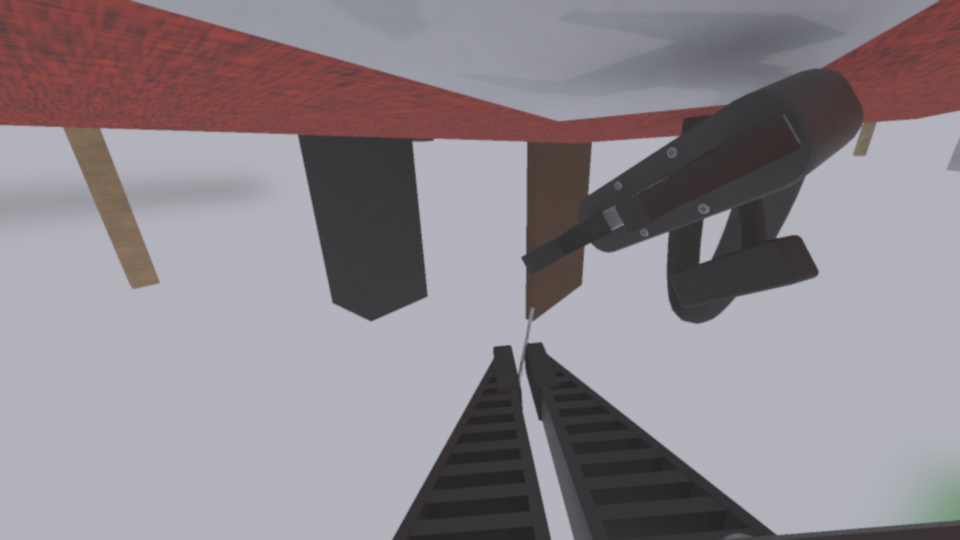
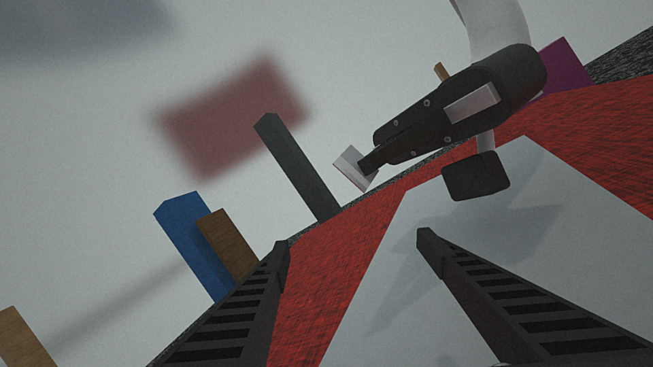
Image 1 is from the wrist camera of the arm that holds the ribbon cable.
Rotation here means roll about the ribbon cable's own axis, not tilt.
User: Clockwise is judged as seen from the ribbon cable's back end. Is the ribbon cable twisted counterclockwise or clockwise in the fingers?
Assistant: clockwise
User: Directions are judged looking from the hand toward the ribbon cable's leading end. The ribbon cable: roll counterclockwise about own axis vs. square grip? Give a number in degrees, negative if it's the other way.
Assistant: -8
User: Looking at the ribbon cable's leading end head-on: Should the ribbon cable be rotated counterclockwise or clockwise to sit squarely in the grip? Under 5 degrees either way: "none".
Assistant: clockwise
